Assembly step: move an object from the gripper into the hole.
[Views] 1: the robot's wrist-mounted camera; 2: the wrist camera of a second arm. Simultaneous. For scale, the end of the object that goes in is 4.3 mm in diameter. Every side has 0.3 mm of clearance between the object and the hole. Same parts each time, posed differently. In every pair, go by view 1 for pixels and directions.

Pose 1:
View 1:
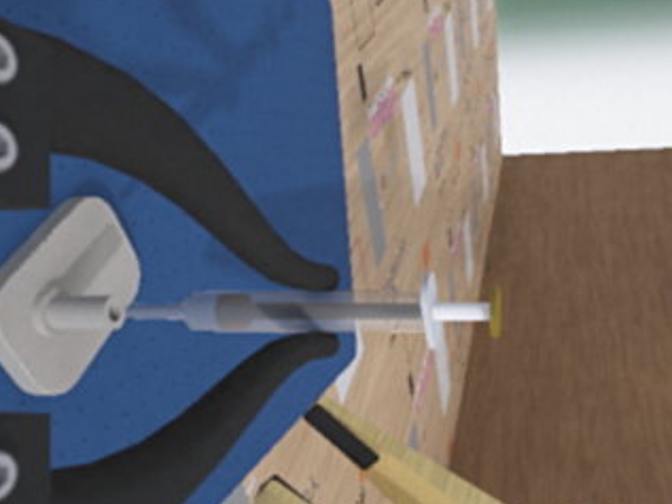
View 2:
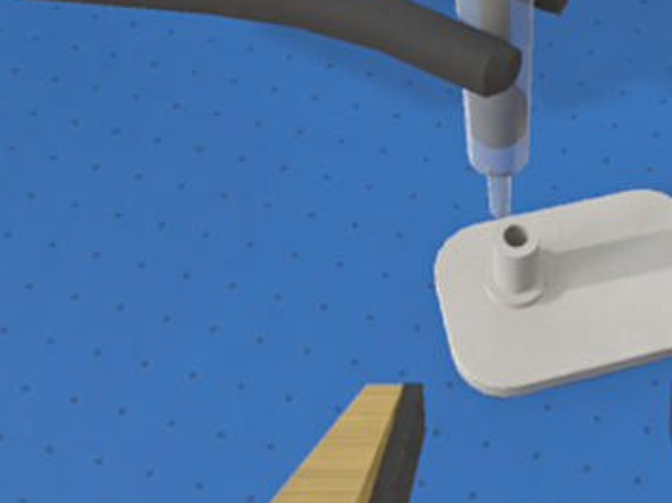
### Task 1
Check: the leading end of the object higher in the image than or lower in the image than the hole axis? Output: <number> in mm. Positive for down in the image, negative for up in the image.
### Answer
-0.3

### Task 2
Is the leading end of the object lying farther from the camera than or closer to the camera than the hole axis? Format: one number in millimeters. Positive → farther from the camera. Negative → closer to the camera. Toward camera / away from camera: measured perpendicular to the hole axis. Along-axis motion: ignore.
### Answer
-3.5

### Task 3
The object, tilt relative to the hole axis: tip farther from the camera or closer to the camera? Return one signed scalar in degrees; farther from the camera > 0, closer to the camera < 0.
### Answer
0

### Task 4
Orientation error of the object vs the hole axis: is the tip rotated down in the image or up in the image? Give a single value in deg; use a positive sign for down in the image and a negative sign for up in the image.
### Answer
0

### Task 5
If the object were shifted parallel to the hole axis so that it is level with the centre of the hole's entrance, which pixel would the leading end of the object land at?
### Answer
x=106, y=311

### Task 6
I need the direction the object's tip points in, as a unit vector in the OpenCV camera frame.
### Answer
[-0.98, 0.00, 0.19]

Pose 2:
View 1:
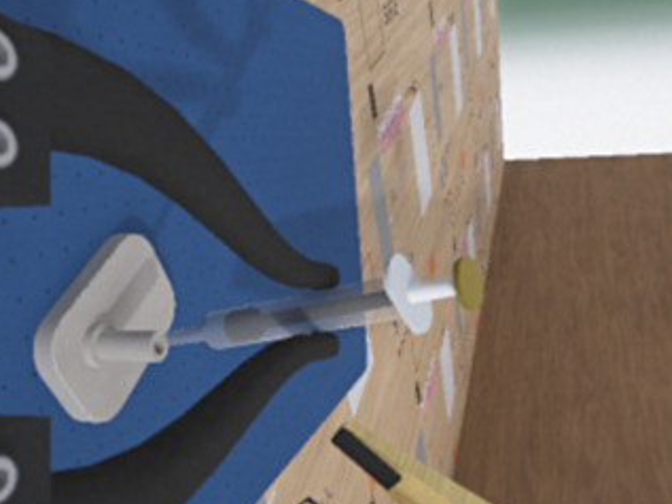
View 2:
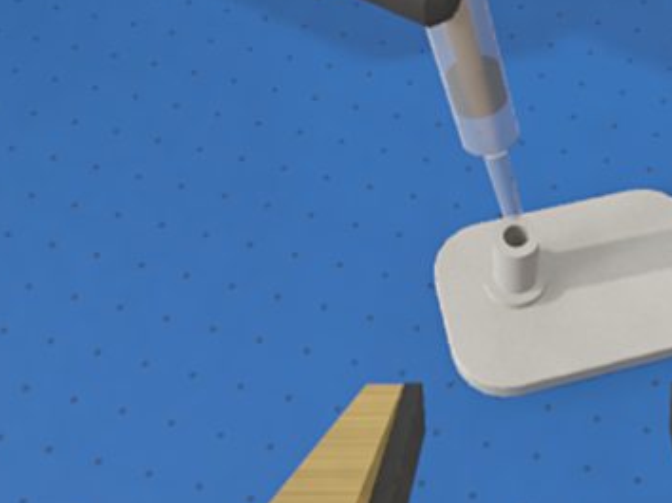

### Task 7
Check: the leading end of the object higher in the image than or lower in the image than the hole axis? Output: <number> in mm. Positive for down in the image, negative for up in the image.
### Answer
-1.9

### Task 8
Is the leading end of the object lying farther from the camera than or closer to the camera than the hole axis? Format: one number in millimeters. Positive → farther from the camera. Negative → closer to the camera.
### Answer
-1.8

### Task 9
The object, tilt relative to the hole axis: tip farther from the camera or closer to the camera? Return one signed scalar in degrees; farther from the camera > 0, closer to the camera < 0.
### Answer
18

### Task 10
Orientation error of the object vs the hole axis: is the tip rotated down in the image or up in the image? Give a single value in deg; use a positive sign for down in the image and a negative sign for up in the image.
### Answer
8

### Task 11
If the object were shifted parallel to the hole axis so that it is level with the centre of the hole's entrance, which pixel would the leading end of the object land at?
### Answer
x=155, y=339

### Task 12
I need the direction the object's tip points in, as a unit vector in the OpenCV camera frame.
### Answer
[-0.86, 0.15, 0.48]

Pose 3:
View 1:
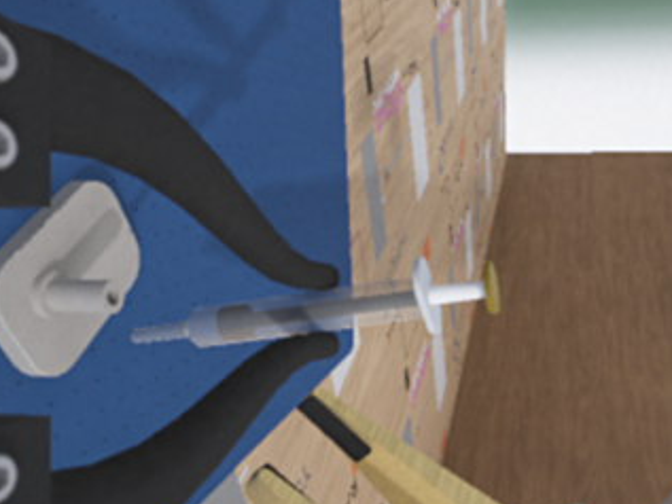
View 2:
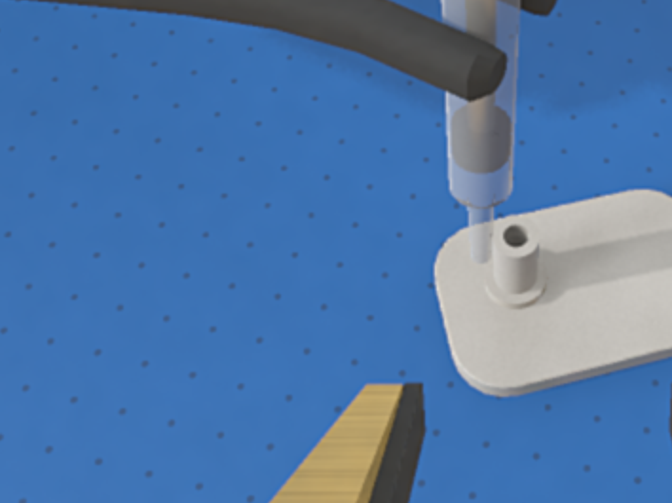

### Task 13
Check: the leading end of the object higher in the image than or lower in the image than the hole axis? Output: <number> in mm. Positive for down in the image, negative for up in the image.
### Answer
10.2

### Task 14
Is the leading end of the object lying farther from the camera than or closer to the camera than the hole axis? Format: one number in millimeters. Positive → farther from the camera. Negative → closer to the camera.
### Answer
-1.3

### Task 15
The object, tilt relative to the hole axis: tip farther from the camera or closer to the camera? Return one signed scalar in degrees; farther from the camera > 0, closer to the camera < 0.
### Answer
3

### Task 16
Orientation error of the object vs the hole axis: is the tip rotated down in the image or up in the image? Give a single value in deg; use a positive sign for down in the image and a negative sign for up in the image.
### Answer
9

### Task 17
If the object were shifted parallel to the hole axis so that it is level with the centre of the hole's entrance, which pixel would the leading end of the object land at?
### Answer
x=108, y=335

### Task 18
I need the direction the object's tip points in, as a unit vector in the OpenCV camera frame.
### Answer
[-0.96, 0.13, 0.24]

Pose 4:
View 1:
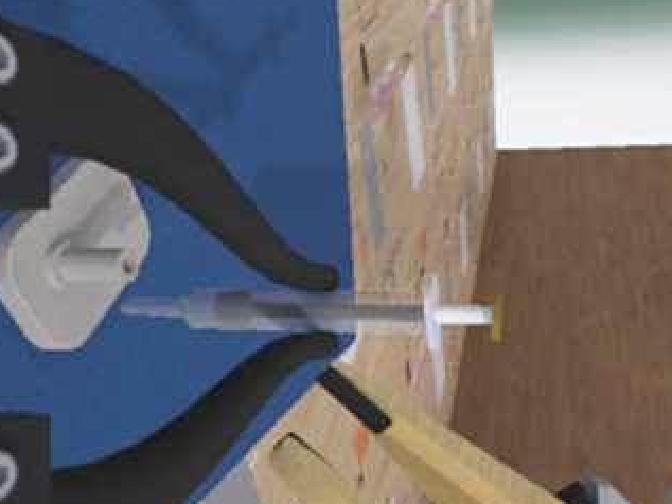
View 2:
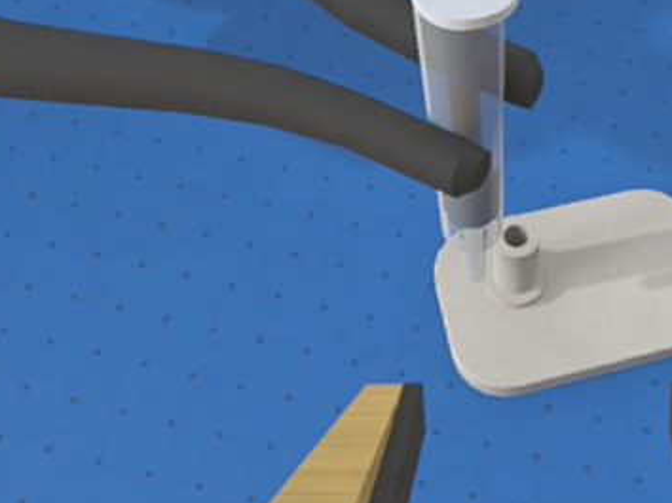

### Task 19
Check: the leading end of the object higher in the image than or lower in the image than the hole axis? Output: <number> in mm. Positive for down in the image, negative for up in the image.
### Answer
10.7

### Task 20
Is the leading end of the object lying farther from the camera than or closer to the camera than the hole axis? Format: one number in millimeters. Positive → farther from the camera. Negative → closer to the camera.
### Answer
-2.9

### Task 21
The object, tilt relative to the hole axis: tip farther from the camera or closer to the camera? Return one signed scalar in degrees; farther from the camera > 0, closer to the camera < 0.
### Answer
-1

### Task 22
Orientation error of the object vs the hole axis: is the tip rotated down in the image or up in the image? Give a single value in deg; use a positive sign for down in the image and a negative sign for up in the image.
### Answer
-1

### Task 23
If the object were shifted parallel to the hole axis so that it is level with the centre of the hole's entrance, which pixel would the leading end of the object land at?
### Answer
x=122, y=306

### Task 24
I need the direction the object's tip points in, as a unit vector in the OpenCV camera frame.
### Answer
[-0.99, -0.02, 0.16]

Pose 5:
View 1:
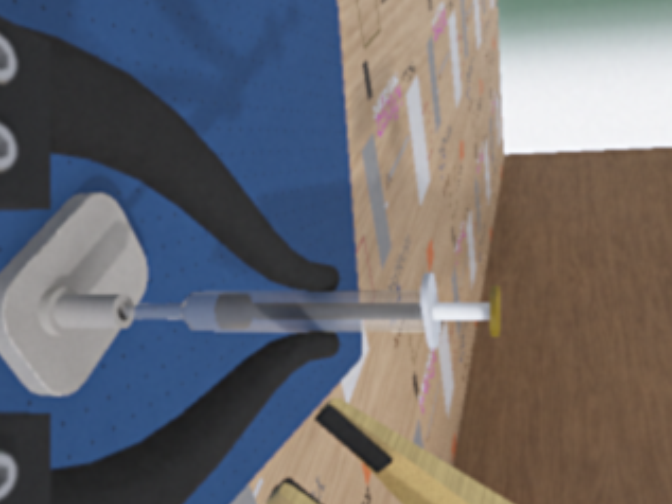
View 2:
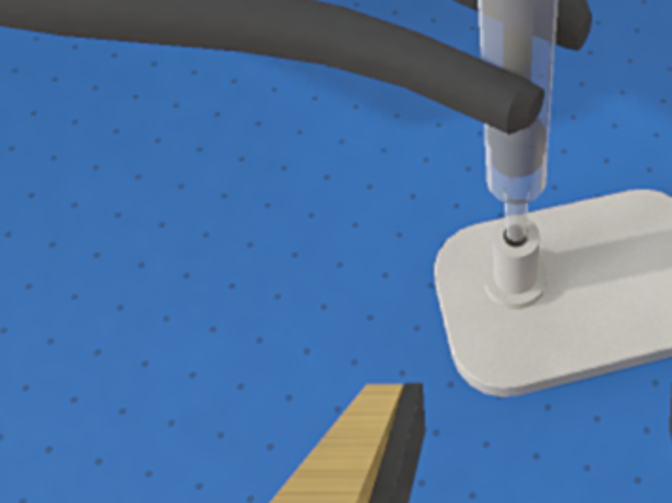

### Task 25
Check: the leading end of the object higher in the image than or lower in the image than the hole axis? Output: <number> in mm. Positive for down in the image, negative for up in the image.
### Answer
0.0

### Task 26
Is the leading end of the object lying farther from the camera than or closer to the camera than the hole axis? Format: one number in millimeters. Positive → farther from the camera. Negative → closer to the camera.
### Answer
0.0

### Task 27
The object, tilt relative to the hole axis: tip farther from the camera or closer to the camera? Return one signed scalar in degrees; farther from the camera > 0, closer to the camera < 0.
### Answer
0

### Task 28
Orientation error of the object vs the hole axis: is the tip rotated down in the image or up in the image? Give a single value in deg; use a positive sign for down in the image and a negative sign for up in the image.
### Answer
0

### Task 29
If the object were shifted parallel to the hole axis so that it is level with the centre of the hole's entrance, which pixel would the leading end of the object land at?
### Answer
x=123, y=311

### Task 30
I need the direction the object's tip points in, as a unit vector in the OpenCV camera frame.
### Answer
[-0.98, 0.00, 0.19]

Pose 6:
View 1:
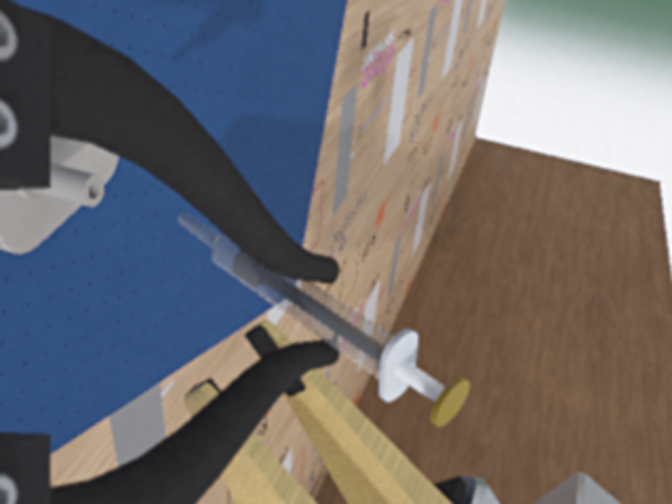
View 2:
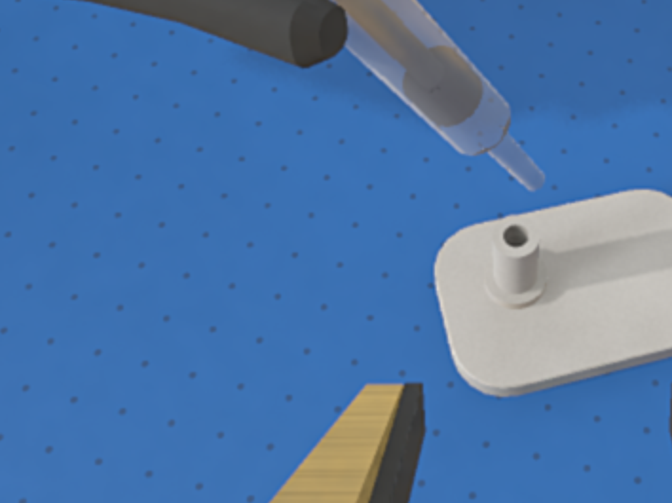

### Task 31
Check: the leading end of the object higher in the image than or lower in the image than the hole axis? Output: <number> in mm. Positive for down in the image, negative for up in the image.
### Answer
1.2

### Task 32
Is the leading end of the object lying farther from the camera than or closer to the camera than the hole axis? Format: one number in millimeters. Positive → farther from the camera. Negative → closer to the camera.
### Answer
4.0

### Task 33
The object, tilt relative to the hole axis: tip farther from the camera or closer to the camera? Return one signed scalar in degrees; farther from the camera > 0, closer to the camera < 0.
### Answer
22

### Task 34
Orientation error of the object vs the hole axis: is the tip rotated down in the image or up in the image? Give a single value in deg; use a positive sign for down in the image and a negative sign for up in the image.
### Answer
-15

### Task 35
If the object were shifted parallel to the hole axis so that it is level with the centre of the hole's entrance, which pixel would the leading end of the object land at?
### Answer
x=101, y=197

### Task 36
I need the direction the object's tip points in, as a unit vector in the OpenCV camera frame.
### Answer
[-0.77, -0.48, 0.43]
